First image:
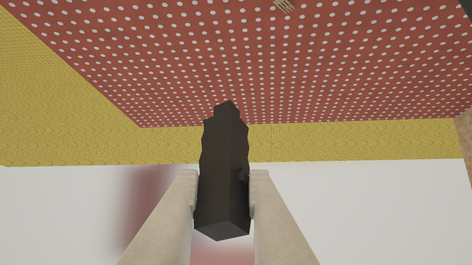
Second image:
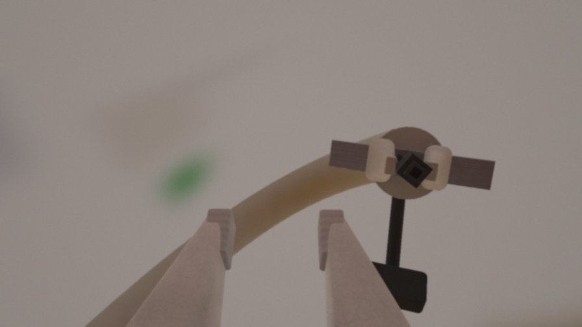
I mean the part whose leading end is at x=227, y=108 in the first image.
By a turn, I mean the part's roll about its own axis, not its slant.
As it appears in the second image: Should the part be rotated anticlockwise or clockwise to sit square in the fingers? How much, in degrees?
anticlockwise, 31 deg

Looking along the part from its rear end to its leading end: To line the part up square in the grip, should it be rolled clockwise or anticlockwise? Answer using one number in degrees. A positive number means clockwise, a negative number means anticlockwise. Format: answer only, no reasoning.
+31

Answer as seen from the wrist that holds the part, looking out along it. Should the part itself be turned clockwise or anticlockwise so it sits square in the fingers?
clockwise

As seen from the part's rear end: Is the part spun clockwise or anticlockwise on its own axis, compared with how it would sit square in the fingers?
anticlockwise
